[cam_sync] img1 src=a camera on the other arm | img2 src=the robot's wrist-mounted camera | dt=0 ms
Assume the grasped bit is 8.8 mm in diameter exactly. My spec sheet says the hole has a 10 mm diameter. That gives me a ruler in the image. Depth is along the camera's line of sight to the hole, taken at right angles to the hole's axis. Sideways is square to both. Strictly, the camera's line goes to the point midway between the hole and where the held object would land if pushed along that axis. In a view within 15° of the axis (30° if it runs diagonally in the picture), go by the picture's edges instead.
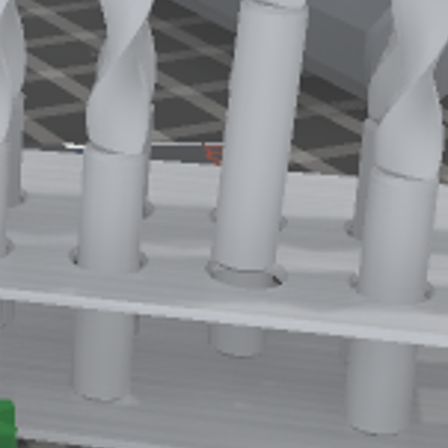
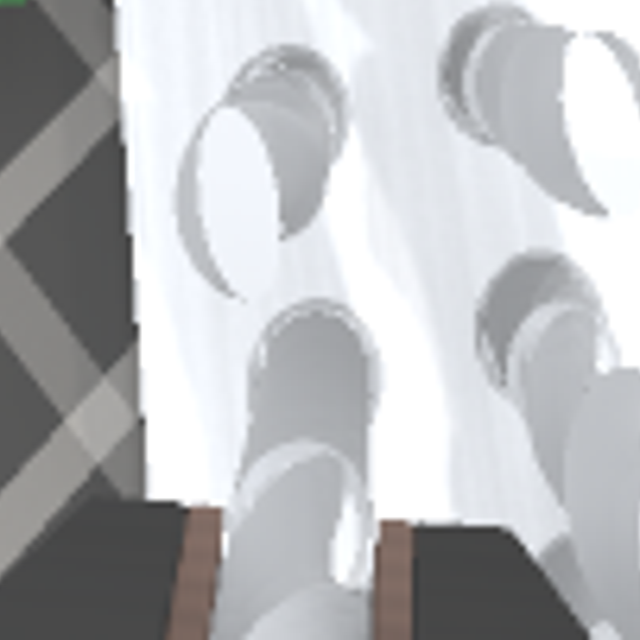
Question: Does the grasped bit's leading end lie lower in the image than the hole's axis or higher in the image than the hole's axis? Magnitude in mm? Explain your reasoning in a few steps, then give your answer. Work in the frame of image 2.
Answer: Leading end at (314, 373), hole at (314, 380)
Gap along the axis ≈ 1.3 mm
Pushed straight in, it lands at (315, 369)
Its miss has a component of 10.9 px up in the image
Scale that way ≈ 14.73 px/mm
Offset = 10.9 / 14.73 = 0.7 mm
Answer: higher, 0.7 mm

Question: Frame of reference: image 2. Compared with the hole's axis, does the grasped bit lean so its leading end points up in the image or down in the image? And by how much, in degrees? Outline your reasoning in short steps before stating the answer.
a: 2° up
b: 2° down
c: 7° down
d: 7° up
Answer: Leading end at (314, 373)
50 mm back along its center line: (293, 597)
If it were straight, that would be at (296, 561)
The difference has a component of 36.9 px down in the image
At about 23.49 px/mm, that's 36.9 / 23.49 = 1.6 mm
Its tail end leans asin(1.6 / 50) = 2° that way, so its leading end points up in the image
Answer: a
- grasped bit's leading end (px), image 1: (242, 262)
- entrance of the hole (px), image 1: (246, 271)
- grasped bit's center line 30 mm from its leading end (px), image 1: (266, 67)
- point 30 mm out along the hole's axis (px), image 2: (305, 475)
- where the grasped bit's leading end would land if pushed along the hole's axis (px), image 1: (241, 270)
